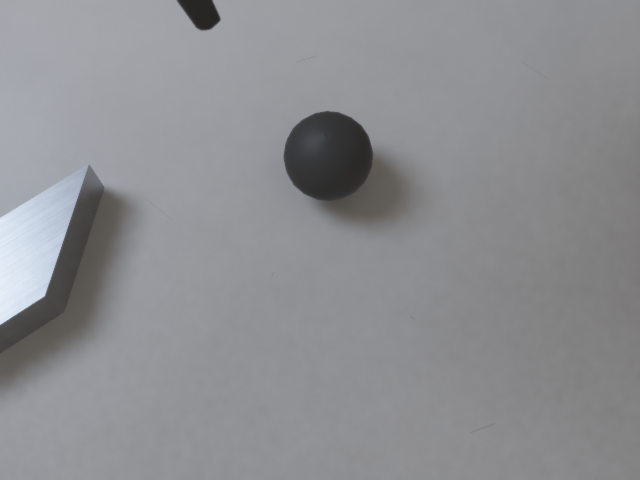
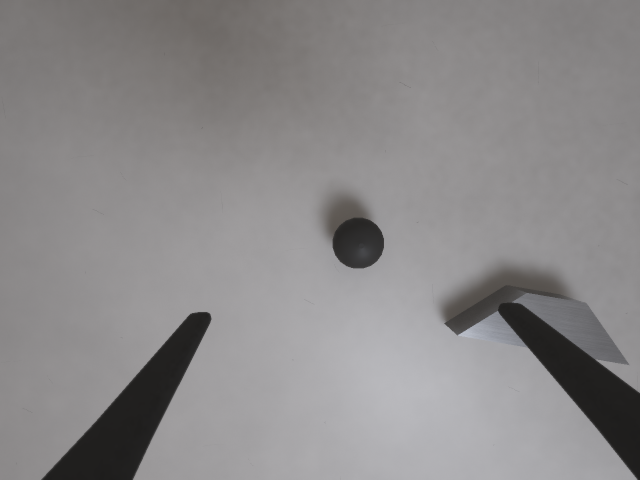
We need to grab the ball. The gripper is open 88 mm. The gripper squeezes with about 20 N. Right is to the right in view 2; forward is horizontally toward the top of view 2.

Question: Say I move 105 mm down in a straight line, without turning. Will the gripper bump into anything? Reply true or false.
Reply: false
